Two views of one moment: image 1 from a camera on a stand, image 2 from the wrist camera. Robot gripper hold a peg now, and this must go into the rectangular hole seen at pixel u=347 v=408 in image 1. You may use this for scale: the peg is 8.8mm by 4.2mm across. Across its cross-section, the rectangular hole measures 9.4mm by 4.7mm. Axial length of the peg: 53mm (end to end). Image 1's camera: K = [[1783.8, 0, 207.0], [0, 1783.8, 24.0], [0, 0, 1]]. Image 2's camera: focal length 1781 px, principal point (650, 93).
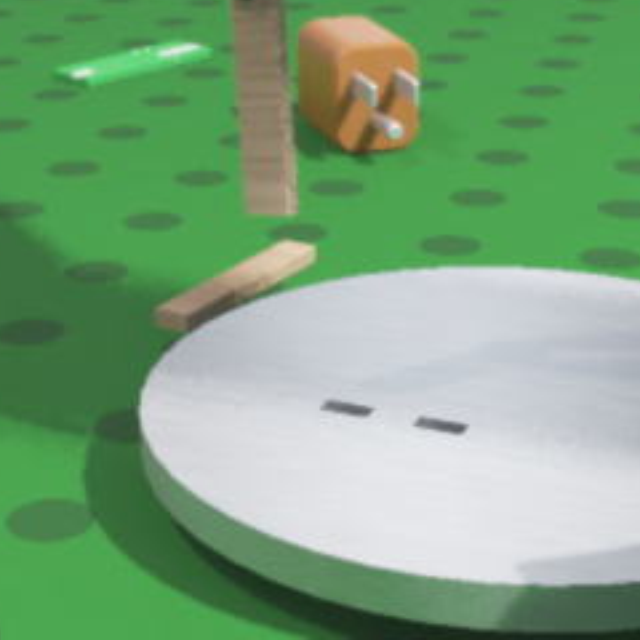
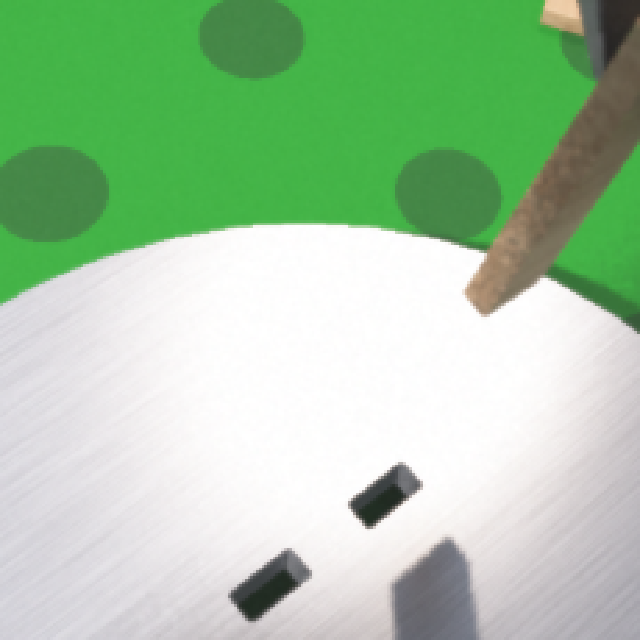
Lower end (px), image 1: (272, 212)
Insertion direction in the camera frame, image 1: [0.03, 0.98, 0.21]
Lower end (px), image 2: (500, 287)
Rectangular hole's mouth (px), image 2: (385, 494)
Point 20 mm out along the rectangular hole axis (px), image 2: (405, 426)
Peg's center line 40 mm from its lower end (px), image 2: (632, 95)
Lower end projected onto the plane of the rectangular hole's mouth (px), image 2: (454, 421)
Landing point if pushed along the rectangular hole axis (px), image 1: (276, 400)
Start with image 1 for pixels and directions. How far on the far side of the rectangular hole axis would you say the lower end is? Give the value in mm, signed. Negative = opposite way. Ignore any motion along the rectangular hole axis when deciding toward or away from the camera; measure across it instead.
4
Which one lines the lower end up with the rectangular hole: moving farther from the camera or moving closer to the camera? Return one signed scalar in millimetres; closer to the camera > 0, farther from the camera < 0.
4
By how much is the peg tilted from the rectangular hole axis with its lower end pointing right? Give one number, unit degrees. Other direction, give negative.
3
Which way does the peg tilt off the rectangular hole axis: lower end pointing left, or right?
Right
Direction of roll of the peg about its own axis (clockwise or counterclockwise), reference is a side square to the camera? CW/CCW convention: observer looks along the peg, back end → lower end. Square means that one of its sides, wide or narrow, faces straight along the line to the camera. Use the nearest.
Clockwise
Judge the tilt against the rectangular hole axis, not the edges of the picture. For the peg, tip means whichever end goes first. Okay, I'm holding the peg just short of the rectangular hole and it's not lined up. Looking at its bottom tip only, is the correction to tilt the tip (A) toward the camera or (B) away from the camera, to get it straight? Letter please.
B
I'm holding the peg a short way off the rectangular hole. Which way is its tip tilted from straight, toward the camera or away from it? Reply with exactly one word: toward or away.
toward
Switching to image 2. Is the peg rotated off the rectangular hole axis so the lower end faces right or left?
Left
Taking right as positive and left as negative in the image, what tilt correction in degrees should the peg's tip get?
9°
